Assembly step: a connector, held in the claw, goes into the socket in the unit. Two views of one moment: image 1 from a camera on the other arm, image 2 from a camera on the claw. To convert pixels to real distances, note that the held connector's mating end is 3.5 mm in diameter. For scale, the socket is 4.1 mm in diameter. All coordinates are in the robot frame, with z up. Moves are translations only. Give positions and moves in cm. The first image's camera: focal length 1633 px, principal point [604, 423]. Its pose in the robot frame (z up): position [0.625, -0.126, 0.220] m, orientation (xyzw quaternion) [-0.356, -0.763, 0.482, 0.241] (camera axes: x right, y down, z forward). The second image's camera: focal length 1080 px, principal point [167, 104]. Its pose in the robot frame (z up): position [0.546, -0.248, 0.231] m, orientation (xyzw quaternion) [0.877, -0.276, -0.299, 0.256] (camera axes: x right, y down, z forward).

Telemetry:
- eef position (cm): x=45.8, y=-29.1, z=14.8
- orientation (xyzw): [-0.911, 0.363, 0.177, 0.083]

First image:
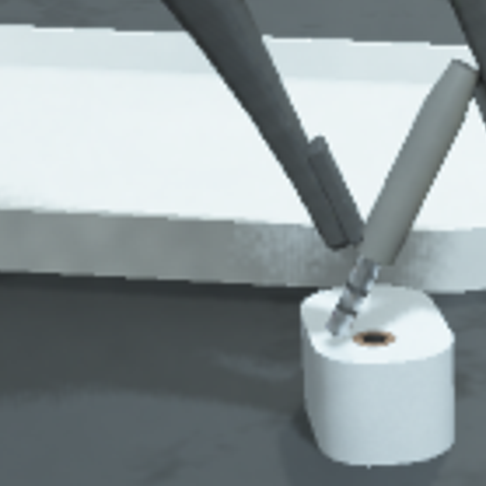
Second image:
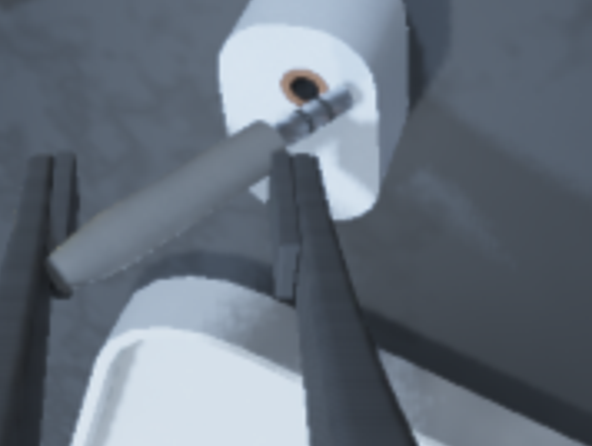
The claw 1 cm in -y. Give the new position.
x=45.8, y=-30.1, z=14.8
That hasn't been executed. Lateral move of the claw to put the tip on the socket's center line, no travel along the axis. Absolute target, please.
x=45.2, y=-28.9, z=14.8
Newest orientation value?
[-0.911, 0.363, 0.177, 0.083]
